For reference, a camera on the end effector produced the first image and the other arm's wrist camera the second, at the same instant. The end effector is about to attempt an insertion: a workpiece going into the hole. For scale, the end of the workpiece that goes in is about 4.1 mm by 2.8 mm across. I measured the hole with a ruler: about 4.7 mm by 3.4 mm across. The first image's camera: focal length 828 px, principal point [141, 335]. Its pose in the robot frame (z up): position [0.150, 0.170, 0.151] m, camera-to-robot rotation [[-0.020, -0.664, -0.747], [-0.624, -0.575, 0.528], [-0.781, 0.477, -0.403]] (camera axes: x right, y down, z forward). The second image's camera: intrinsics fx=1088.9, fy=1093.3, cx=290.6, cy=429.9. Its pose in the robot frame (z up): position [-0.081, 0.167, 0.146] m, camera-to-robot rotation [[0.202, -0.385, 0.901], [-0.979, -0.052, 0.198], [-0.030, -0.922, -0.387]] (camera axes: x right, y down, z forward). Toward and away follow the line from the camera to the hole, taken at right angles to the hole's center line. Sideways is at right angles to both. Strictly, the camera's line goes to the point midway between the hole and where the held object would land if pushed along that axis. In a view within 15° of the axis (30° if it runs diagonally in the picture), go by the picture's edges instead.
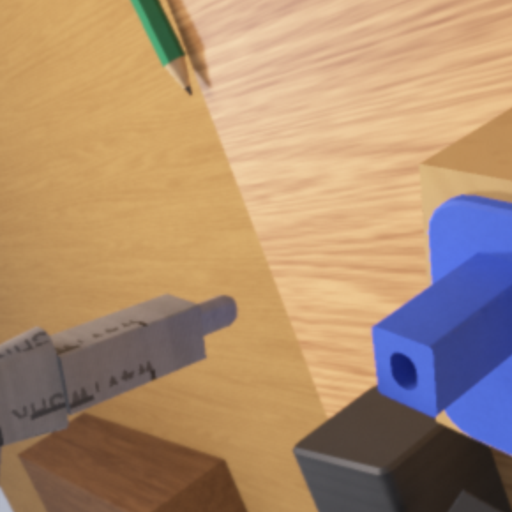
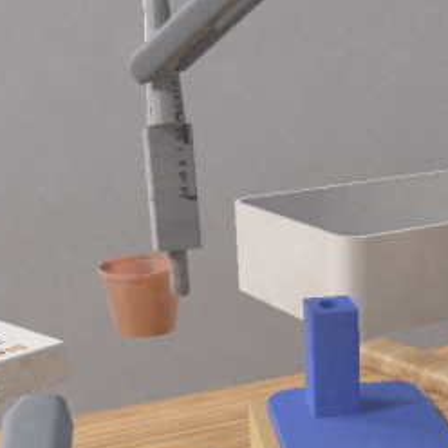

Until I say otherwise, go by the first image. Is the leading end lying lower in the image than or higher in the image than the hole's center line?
higher

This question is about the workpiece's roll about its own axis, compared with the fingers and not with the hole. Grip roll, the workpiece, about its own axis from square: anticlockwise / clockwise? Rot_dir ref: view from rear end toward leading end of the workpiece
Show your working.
Across its leading end, its midline runs from [230, 296] to [232, 319]
Square in the fingers, that would run from [234, 299] to [228, 316]
So it's rolled about 31° anticlockwise
So: anticlockwise

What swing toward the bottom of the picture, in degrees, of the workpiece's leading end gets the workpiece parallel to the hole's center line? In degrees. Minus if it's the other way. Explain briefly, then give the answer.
Leading end at [231, 307]
30 mm back along its center line: [12, 393]
If it were straight, that would be at [25, 437]
The difference has a component of 40.5 px toward the top of the picture
At about 9.38 px/mm, that's 40.5 / 9.38 = 4.3 mm
Its rear end leans asin(4.3 / 30) = 8° that way, so its leading end points toward the bottom of the picture
So: -8

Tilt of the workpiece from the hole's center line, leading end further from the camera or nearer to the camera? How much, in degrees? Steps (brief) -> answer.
If it were straight, the workpiece would be seen about 60° from end-on
It's seen about 54° from end-on
Its rear end leans 60 - 54 = 6° nearer to the camera, so its leading end points further from the camera
So: further, 6°

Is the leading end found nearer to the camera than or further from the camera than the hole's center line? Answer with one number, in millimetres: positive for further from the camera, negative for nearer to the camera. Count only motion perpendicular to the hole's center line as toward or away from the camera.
16.5

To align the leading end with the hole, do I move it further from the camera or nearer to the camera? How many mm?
nearer, 16.5 mm

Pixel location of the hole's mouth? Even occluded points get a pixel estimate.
[403, 371]

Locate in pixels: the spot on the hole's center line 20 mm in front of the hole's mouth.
[263, 477]

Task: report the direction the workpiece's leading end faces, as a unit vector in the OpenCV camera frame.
[0.81, -0.31, 0.49]

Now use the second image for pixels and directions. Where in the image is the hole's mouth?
[330, 304]

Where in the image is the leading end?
[180, 295]

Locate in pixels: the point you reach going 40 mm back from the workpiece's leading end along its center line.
[158, 24]

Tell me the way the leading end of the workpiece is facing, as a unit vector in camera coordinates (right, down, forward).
[0.06, 0.98, 0.21]

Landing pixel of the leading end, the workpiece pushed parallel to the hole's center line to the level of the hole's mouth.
[182, 312]

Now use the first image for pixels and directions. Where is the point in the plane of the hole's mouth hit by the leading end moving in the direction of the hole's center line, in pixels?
[247, 297]

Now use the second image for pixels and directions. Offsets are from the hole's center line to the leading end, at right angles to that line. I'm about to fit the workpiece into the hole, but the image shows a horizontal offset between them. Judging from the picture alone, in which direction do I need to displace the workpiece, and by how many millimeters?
Right, 23.4 mm.

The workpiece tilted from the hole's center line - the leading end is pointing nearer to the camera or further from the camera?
nearer

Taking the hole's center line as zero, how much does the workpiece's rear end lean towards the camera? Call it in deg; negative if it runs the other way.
-11
